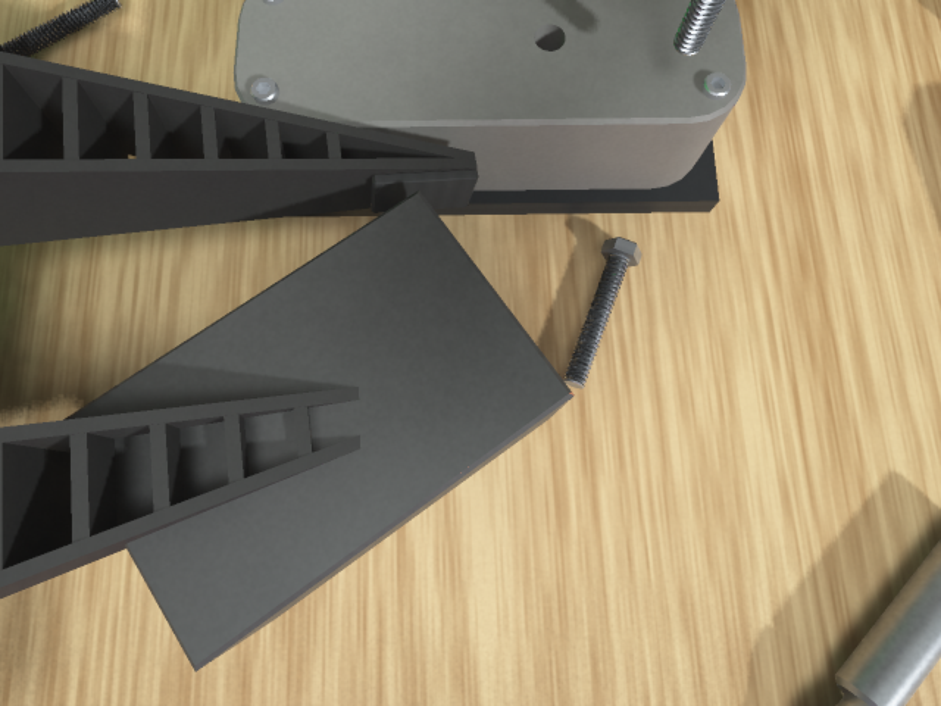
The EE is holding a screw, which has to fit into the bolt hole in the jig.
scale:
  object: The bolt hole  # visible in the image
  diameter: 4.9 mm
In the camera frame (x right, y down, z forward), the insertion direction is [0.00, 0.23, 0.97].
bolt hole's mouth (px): [549, 37]
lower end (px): [687, 44]
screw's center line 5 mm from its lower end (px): [700, 16]
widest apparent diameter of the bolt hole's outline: 32 px
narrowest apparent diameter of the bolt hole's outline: 27 px
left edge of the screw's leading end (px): [673, 40]
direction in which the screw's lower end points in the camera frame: [0.00, 0.23, 0.97]
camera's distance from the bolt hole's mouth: 10.5 cm
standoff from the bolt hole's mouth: 9.5 mm
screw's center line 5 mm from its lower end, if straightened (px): [700, 16]
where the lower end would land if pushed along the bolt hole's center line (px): [665, 89]

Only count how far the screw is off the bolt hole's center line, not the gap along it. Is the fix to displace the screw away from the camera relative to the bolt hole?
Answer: Yes

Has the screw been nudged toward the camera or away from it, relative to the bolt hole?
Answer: Toward it
